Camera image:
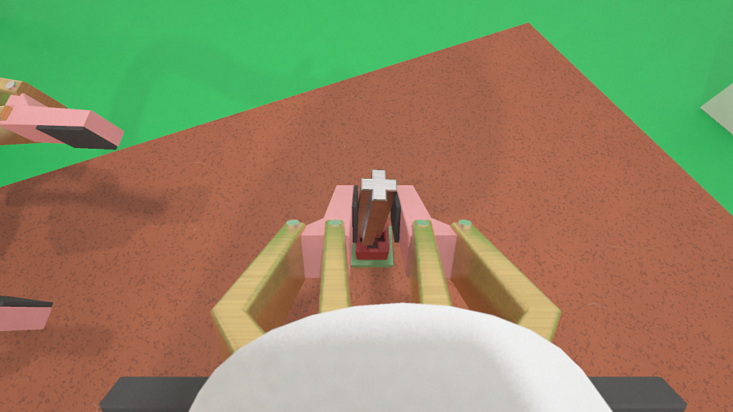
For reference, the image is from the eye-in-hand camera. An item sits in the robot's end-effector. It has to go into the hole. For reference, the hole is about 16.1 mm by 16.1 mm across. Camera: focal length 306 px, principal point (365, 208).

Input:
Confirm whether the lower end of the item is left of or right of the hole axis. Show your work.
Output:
Leading end at (367, 233), hole at (372, 235)
Gap along the axis ≈ 10.1 mm
Pushed straight in, it lands at (367, 239)
Its miss has a component of 4.9 px left
Scale that way ≈ 1.53 px/mm
Offset = 4.9 / 1.53 = 3.2 mm
Answer: Left
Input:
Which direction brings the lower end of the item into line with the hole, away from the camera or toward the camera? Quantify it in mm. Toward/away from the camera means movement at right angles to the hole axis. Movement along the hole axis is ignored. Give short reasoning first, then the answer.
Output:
Leading end at (367, 233), hole at (372, 235)
Gap along the axis ≈ 10.1 mm
Pushed straight in, it lands at (367, 239)
Its miss has a component of 3.3 px toward the camera
Scale that way ≈ 1.44 px/mm
Offset = 3.3 / 1.44 = 2.3 mm
Answer: Away, 2.3 mm
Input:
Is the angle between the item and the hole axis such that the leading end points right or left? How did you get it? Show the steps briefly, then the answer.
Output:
Leading end at (367, 233)
50 mm back along its center line: (376, 196)
If it were straight, that would be at (368, 195)
The difference has a component of 8.4 px right
At about 2.11 px/mm, that's 8.4 / 2.11 = 4.0 mm
Its upper end leans asin(4.0 / 50) = 5° that way, so its leading end points left
Answer: Left
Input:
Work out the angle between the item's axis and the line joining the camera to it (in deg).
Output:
21 degrees
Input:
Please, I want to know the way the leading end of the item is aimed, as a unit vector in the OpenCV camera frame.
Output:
[-0.08, 0.42, 0.90]
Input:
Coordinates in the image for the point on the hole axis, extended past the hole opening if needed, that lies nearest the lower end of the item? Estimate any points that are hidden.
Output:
(372, 230)
